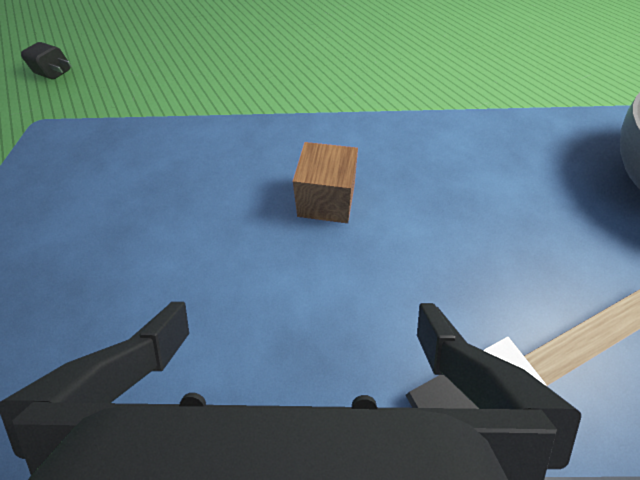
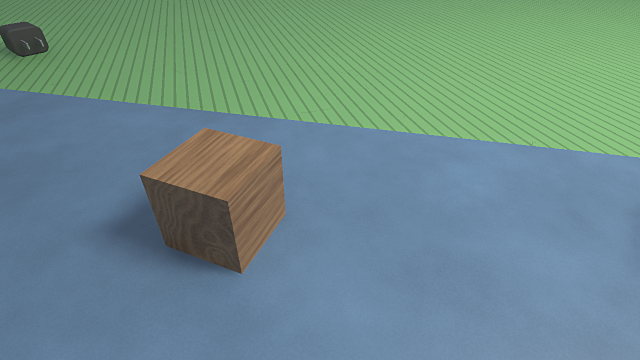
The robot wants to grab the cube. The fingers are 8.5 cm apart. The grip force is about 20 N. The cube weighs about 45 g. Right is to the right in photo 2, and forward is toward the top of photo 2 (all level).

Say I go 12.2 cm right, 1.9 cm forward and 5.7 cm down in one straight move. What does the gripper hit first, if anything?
Nothing
